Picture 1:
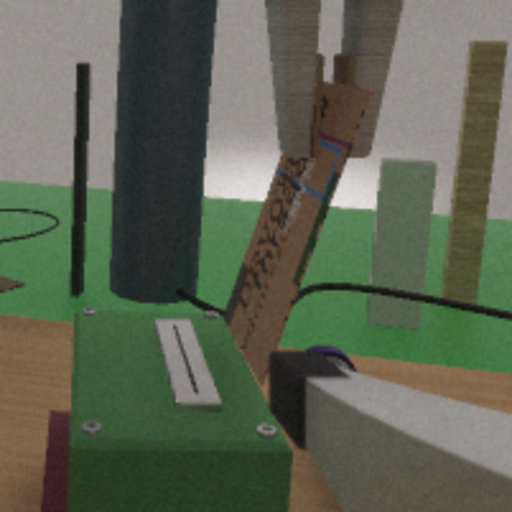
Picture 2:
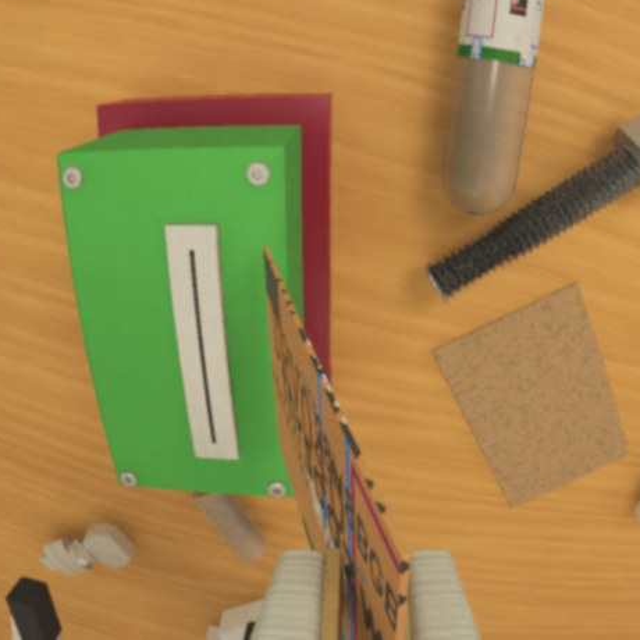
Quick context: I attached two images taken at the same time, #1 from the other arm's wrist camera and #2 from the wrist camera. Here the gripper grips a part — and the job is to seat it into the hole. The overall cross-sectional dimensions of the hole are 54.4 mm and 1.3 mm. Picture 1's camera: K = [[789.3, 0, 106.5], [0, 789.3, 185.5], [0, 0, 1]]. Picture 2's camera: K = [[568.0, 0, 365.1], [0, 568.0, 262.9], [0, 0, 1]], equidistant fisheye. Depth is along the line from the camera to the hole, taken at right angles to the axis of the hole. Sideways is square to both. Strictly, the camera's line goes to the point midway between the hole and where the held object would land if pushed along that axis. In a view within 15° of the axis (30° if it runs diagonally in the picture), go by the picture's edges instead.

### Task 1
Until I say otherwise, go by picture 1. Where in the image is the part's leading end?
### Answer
(240, 348)
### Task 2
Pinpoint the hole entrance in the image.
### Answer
(184, 355)
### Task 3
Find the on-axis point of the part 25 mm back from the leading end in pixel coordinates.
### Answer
(267, 274)
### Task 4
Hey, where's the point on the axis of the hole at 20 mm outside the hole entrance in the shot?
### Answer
(187, 292)
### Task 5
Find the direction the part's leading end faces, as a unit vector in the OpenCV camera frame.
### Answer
[-0.30, 0.94, 0.16]
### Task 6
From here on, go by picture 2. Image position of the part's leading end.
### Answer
(272, 354)
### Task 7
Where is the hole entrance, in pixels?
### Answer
(202, 355)
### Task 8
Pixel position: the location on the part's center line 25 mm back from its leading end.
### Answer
(292, 415)
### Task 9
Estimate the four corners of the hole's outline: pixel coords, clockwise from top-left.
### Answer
(189, 253), (194, 253), (216, 440), (211, 440)
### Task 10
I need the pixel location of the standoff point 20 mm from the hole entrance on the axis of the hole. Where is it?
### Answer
(181, 401)
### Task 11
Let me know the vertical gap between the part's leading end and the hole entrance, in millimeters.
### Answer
2 mm
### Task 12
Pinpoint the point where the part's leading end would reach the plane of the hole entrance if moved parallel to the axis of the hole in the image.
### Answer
(273, 350)
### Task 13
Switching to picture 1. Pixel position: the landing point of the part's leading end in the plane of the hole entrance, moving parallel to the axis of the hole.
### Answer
(240, 354)
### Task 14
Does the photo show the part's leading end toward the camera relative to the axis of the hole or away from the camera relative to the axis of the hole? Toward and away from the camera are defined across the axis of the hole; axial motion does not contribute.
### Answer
away
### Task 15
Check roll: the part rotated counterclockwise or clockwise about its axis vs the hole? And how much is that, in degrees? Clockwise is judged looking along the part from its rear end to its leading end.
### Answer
counterclockwise, 1°
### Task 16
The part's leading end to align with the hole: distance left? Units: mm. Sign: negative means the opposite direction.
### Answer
17
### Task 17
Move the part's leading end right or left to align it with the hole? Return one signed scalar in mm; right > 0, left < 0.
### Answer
-17
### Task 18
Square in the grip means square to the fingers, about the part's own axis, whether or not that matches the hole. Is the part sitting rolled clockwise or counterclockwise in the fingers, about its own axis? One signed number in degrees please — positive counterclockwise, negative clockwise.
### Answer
0
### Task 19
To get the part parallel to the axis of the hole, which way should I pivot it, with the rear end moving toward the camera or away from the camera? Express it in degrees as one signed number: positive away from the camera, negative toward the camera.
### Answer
-3
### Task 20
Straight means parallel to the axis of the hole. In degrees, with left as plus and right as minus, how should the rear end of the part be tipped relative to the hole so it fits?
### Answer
+15°
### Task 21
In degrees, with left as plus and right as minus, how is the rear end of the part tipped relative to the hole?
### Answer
-15°
